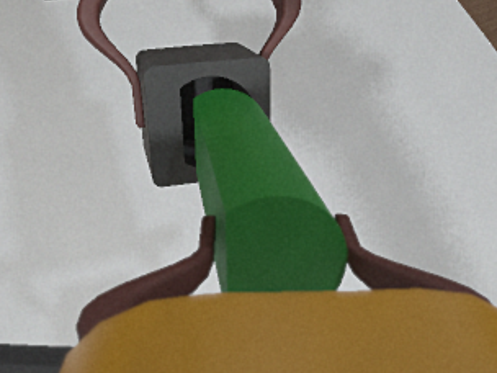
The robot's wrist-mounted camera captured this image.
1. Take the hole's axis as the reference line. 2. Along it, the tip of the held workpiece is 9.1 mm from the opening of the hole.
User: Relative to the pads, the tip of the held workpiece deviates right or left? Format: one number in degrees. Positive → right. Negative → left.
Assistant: -8
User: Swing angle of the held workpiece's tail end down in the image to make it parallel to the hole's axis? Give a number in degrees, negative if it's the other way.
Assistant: -1
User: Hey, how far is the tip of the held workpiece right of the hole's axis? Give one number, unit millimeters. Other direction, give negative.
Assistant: 2
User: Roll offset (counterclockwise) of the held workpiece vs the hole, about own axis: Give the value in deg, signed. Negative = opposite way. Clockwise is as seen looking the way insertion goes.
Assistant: -1
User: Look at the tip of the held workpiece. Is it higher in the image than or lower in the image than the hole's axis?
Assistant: Lower
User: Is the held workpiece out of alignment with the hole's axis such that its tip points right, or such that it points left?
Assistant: Right
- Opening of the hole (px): [210, 123]
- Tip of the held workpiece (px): [221, 134]
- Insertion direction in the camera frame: [-0.23, -0.44, 0.87]
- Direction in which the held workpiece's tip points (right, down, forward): [-0.13, -0.46, 0.88]
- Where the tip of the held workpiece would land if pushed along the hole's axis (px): [216, 127]
